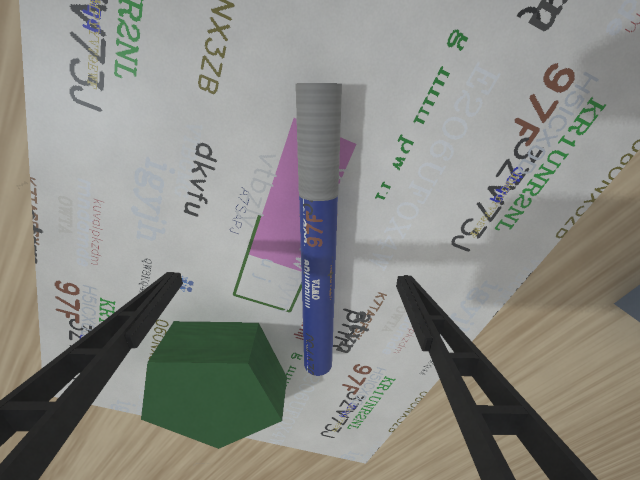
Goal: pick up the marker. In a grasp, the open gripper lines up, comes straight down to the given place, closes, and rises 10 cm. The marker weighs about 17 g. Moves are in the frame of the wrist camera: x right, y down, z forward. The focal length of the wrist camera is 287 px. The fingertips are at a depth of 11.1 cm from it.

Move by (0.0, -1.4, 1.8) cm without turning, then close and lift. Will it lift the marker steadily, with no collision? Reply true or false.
true

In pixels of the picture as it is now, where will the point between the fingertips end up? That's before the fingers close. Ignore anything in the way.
(294, 243)

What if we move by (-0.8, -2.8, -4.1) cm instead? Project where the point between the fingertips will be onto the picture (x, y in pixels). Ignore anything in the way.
(241, 188)

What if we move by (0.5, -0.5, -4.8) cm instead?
(288, 285)

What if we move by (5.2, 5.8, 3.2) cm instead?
(401, 386)
